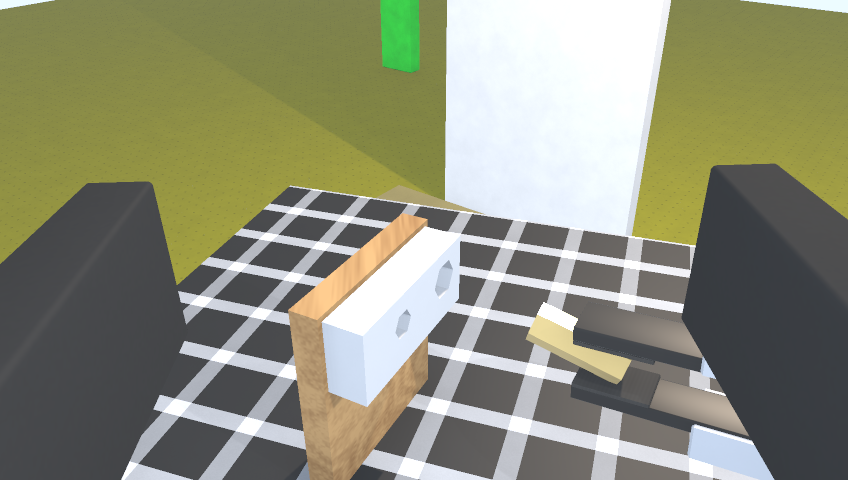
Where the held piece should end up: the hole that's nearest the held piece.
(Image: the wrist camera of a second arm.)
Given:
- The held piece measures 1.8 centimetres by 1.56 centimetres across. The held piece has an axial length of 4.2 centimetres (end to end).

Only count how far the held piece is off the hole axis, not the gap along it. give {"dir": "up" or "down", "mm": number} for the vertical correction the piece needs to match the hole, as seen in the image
{"dir": "up", "mm": 6}
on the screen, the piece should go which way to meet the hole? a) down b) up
b
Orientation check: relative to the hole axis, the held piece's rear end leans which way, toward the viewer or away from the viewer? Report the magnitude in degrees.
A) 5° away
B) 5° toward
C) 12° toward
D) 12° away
D
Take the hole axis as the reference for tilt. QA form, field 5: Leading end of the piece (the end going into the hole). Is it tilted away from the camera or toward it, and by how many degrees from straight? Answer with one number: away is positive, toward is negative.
-12°
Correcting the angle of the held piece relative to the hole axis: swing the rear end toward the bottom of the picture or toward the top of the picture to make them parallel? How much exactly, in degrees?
10° up
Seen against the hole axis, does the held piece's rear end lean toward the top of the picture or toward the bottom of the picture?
Down
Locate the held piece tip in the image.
[534, 320]
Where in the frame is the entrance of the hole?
[444, 279]
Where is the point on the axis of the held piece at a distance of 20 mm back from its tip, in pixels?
[577, 342]
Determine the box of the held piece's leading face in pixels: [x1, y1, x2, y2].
[525, 302, 543, 338]
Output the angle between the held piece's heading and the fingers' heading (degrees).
20
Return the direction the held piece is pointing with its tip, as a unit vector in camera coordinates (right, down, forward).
[-0.88, -0.43, 0.21]
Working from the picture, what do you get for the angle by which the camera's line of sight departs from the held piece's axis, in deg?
89
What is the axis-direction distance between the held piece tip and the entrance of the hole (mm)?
46
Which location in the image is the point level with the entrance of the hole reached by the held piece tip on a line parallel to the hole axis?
[439, 292]
